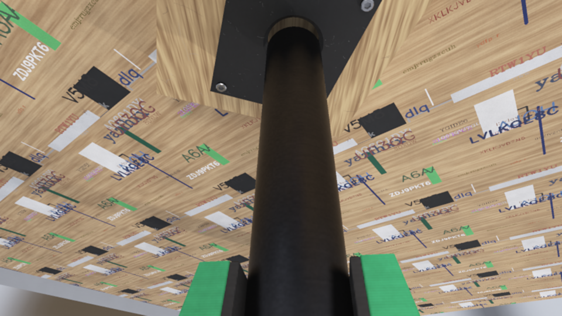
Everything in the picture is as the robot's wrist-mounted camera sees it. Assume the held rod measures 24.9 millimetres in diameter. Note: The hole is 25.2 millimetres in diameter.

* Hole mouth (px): [293, 44]
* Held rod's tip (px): [293, 52]
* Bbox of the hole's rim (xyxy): [267, 19, 319, 67]
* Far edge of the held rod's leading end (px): [294, 74]
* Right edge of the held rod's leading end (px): [320, 51]
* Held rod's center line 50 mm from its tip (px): [295, 129]
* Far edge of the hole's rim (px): [293, 67]
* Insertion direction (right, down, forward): [0.01, -0.77, 0.64]
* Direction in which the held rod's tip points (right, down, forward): [0.01, -0.77, 0.64]
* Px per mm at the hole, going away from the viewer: 1.9
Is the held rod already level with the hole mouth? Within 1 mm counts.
No
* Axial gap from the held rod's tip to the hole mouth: 8.3 mm
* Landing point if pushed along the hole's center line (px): [293, 42]
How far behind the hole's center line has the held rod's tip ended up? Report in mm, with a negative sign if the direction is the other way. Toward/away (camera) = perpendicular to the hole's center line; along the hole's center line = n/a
-1.2
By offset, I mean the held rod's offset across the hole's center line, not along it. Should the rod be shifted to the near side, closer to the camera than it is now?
No
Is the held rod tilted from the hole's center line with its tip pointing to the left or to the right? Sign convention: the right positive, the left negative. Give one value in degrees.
0
